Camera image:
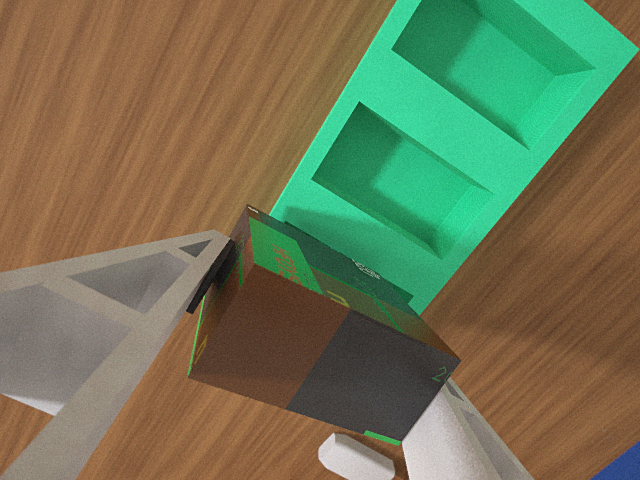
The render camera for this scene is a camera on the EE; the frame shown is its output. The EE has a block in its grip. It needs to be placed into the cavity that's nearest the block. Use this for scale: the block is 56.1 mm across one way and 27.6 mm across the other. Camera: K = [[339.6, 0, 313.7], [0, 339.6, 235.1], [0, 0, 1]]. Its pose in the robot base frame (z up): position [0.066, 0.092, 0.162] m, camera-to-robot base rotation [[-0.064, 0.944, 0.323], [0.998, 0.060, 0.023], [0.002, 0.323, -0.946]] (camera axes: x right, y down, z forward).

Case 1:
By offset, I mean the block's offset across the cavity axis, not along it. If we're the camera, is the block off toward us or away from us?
toward us
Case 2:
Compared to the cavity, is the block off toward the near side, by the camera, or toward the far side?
Toward the near side, 10.2 mm.
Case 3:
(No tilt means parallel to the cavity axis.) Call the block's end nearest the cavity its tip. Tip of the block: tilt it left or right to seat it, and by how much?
Right by 12°
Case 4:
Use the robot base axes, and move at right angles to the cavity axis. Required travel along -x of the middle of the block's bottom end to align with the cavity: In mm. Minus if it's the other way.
-9.2
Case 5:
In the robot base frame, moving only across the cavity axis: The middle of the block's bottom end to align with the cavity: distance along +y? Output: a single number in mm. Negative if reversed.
12.8
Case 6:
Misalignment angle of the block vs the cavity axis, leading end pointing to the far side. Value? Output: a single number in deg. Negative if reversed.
1
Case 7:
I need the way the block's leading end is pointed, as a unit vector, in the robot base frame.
[0.03, -0.20, -0.98]
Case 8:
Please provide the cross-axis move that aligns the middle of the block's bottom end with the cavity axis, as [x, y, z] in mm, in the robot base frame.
[9.2, 12.8, 0.0]
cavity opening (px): (330, 289)
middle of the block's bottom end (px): (298, 273)
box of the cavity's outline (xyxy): [246, 220, 414, 350]
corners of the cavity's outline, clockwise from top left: (285, 220), (414, 295), (370, 350), (246, 283)
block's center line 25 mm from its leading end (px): (312, 308)
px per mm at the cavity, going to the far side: 2.3
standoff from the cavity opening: 6.5 mm
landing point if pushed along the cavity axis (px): (299, 266)
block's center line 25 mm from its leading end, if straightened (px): (295, 310)
